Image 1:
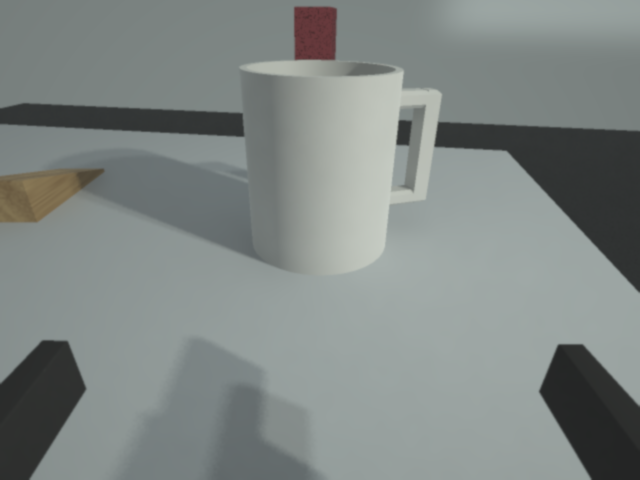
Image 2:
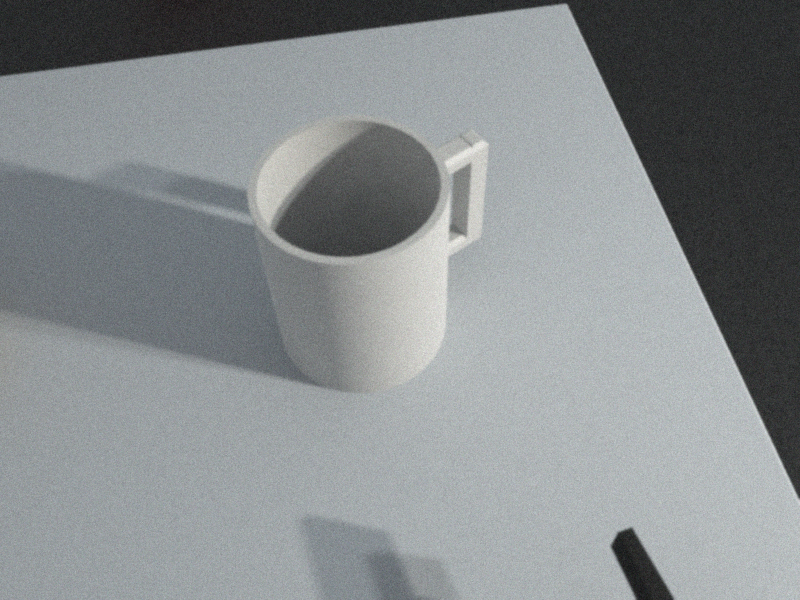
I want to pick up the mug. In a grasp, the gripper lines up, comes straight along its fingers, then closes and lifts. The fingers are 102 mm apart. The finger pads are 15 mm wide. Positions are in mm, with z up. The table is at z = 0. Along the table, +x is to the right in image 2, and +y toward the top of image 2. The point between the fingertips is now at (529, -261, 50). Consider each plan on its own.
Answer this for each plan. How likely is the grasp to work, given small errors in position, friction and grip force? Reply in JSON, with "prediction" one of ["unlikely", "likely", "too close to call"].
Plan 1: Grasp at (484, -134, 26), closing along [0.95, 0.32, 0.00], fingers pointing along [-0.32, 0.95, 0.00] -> {"prediction": "too close to call"}
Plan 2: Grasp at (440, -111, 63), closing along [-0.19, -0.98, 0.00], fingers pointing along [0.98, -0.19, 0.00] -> {"prediction": "unlikely"}
